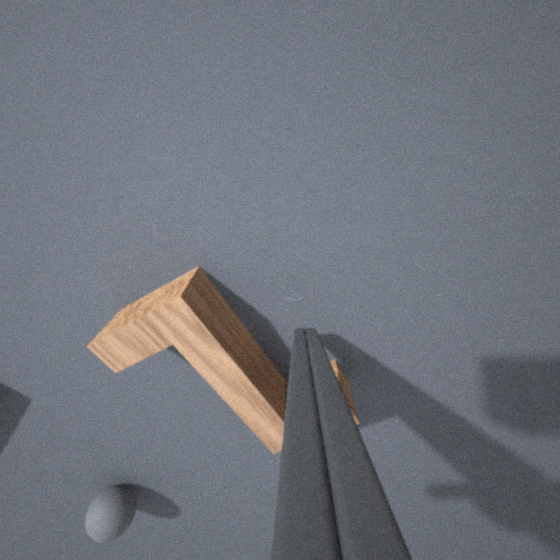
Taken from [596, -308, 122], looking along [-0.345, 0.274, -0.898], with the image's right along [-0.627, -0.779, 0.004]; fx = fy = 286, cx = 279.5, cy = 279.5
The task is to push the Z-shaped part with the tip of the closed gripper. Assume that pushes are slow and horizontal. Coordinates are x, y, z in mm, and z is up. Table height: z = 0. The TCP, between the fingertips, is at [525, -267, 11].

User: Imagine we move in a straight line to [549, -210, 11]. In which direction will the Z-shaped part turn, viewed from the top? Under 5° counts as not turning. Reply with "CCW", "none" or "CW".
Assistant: CCW

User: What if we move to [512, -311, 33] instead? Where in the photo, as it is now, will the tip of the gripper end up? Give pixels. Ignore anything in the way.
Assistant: [423, 327]

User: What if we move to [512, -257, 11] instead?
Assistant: [304, 357]

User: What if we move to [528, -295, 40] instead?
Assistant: [370, 331]
